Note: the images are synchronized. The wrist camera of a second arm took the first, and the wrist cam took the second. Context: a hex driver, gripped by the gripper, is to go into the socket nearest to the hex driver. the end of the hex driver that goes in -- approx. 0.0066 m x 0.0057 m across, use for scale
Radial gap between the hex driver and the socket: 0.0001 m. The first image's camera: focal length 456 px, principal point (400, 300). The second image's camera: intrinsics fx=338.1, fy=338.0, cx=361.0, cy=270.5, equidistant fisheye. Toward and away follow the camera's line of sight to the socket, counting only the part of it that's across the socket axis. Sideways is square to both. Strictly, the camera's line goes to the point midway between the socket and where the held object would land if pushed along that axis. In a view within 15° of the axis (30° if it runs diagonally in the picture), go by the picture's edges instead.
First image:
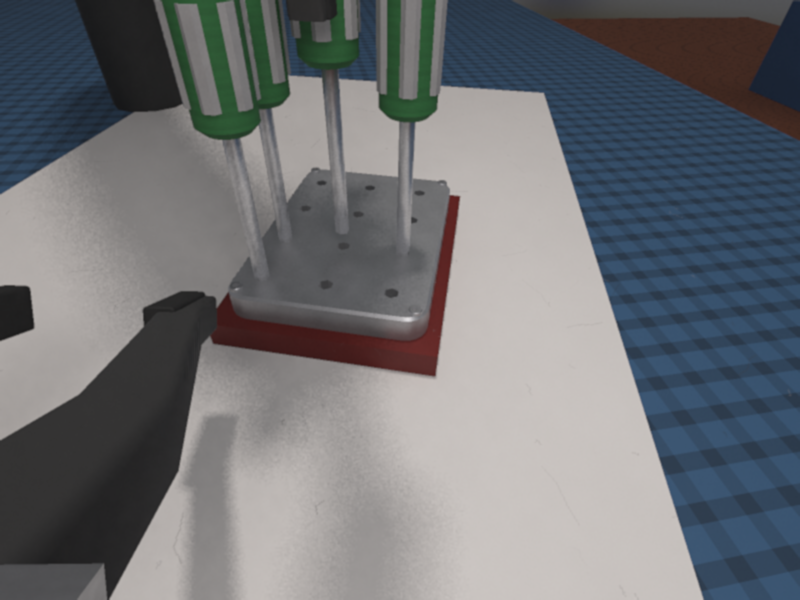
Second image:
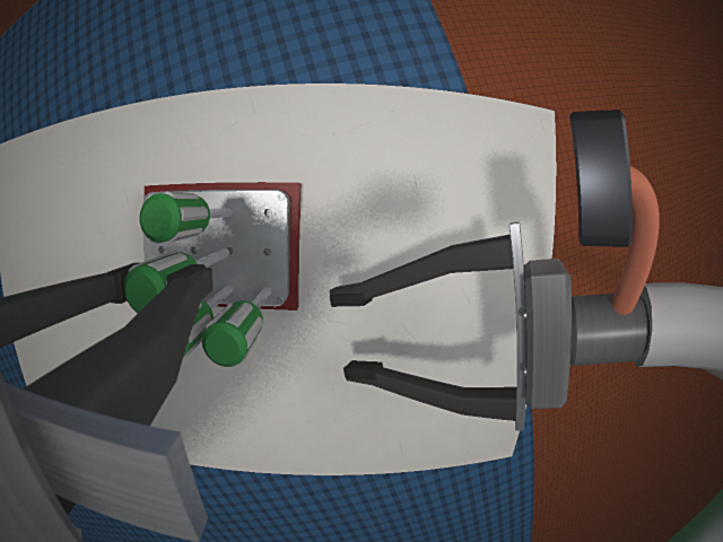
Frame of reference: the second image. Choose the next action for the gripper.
It's lined up and straight, so guide it straight in.
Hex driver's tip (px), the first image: (342, 231)
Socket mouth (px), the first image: (343, 245)
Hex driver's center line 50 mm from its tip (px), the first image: (334, 129)
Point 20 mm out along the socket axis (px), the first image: (341, 211)
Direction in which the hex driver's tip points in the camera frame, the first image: [-0.02, 0.75, 0.66]
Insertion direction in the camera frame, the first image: [-0.02, 0.75, 0.66]
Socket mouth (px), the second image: (229, 251)
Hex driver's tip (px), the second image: (225, 252)
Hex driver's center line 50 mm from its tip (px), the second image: (200, 264)
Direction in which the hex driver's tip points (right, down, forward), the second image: [-0.07, -0.20, 0.98]
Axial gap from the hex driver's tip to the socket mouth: 8.7 mm
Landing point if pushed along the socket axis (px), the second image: (229, 251)
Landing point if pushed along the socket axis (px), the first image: (343, 246)

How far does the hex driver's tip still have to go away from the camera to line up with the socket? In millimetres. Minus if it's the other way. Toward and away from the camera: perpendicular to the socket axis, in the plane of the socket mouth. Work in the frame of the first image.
0.0
